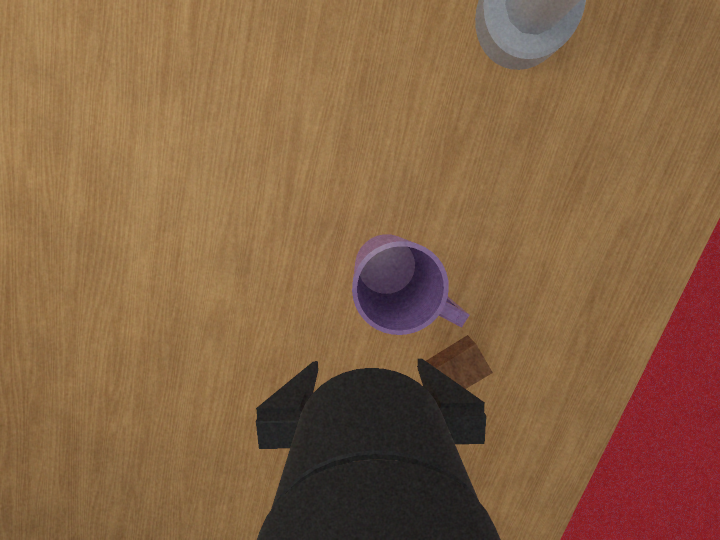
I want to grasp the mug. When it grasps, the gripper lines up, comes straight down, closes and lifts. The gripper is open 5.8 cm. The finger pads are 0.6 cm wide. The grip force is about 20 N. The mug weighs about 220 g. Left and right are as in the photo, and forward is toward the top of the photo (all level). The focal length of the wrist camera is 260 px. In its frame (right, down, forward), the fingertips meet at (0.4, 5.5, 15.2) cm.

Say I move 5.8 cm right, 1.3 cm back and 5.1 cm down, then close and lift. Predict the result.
The fingers miss it, and close on air.

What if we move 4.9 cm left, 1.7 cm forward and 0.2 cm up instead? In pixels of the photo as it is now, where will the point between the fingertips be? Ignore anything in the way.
(280, 338)

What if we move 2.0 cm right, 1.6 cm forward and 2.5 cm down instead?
(397, 322)

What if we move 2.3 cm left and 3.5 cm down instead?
(334, 337)
